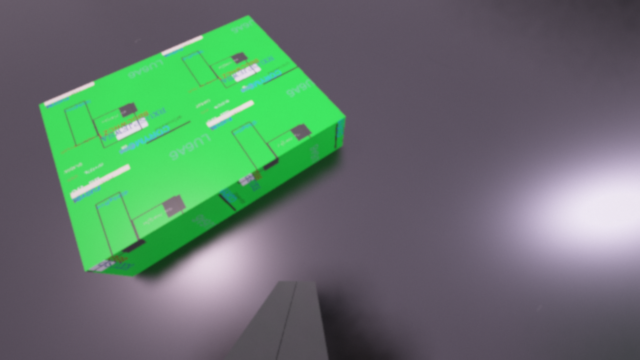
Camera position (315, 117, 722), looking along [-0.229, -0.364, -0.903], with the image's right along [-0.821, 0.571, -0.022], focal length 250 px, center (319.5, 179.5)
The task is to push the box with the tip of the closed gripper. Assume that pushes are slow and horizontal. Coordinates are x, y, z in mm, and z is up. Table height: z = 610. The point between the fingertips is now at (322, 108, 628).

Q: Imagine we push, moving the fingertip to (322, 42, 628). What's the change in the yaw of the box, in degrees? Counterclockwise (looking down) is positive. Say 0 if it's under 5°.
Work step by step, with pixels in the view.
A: The push goes from (297, 287) to (216, 156).
In the view, it goes mostly up.
The center of mass is at (199, 126). Projected to the push's height, it's at (193, 118).
The push's line passes through the center of mass.
Pushing up, through the center of mass, slides it with almost no turn.
Answer: 0
